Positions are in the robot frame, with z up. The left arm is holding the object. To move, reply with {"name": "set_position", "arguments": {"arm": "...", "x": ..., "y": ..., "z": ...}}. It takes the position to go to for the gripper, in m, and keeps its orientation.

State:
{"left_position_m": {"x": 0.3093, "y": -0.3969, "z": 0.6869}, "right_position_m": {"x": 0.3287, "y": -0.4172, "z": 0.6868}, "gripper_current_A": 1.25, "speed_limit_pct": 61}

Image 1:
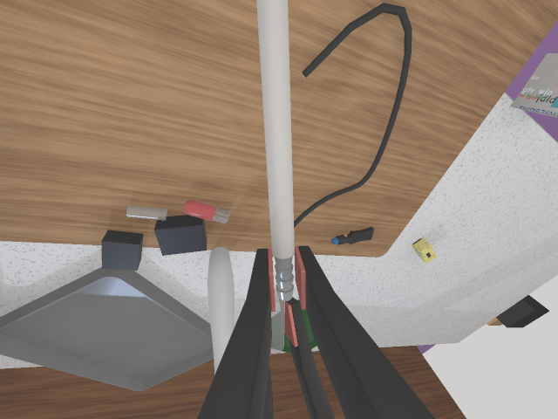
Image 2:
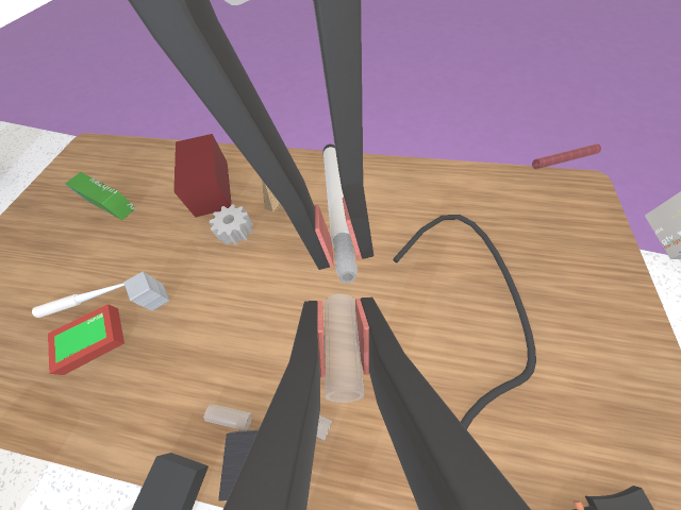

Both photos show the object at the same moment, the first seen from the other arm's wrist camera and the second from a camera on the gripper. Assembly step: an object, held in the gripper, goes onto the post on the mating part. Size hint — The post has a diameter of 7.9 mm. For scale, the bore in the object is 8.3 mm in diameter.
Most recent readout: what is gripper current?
1.25 A
